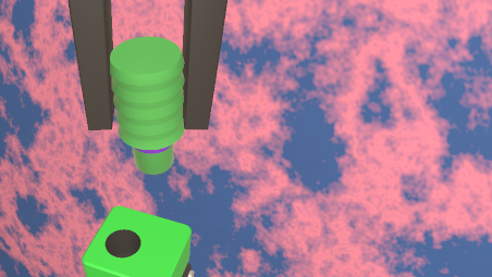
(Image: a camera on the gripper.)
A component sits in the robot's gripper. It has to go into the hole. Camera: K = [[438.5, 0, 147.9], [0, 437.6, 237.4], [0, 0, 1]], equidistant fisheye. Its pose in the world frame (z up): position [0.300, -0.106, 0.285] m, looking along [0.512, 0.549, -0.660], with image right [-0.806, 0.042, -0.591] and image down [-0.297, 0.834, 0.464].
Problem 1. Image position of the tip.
(154, 160)

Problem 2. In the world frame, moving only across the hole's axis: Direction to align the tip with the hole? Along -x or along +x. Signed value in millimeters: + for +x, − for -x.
5.8

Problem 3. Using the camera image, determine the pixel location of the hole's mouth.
(123, 243)

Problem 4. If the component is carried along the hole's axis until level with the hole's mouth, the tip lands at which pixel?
(156, 229)

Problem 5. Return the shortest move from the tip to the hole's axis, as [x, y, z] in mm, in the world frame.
[5.8, 1.5, 10.5]

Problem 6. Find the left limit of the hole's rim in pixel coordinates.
(105, 244)

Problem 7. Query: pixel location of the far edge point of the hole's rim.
(122, 229)

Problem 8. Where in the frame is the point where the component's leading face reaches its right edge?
(172, 158)

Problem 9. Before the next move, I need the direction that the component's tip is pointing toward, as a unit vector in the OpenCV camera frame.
[0.07, 0.54, 0.84]

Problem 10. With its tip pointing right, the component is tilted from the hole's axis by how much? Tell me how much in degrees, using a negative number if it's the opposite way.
2

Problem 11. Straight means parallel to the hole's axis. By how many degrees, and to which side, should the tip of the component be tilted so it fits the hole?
2° to the left

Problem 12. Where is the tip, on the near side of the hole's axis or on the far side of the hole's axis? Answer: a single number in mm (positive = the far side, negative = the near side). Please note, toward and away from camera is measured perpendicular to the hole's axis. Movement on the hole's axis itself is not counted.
4.6

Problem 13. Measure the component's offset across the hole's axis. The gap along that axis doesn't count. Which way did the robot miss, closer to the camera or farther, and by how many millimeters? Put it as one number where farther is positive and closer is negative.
+4.6 mm

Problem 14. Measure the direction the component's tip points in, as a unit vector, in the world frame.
[0.21, 0.92, -0.34]

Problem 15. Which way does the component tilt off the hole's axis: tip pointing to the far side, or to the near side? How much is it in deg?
Far side, 5°

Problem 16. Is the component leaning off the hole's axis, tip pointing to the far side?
Yes

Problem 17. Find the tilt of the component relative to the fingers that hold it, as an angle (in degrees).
11°

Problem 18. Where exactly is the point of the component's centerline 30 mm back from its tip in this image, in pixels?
(146, 73)

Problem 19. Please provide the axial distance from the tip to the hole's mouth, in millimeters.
30.4 mm
